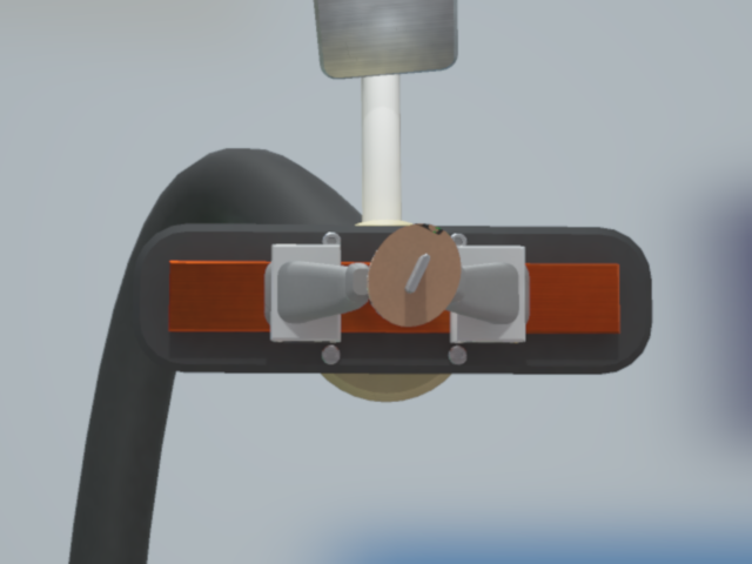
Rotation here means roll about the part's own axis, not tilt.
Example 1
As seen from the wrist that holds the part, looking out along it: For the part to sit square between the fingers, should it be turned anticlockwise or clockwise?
clockwise
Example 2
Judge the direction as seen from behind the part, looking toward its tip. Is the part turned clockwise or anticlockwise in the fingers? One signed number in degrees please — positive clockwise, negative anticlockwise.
-25.4
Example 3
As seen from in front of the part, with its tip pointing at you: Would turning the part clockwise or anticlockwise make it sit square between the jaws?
anticlockwise
